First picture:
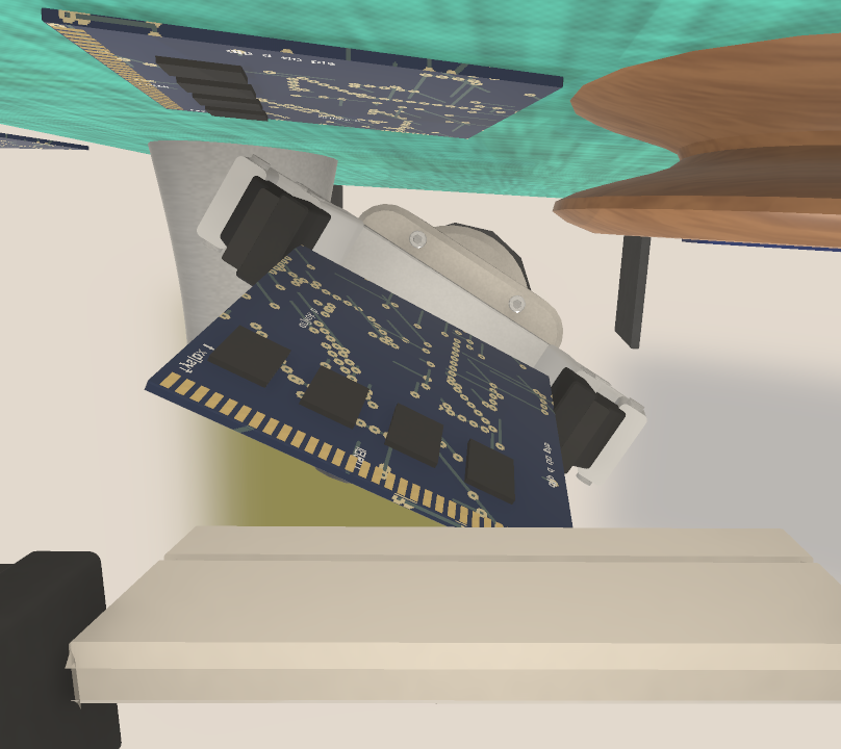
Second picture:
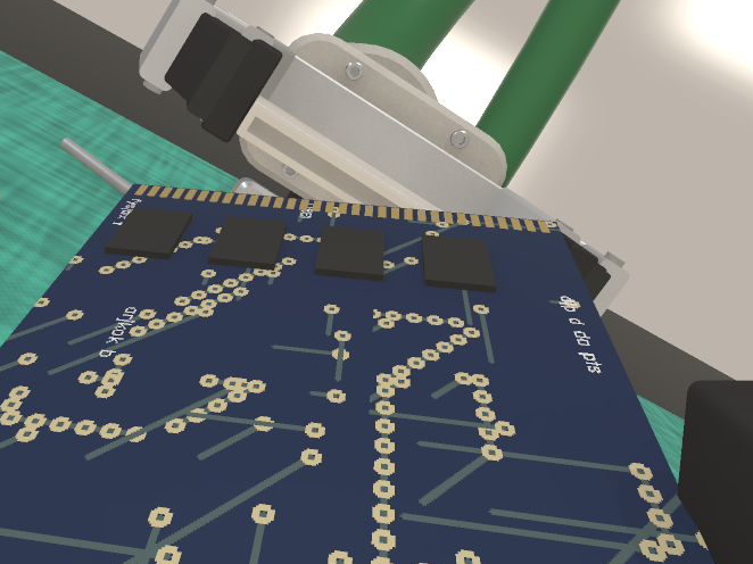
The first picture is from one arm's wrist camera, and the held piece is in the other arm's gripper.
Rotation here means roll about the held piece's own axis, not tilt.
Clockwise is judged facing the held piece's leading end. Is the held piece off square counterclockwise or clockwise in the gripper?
counterclockwise
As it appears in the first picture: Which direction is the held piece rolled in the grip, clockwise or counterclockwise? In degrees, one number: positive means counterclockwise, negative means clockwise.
2
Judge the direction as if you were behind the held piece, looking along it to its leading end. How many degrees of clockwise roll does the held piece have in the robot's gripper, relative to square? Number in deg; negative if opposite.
2
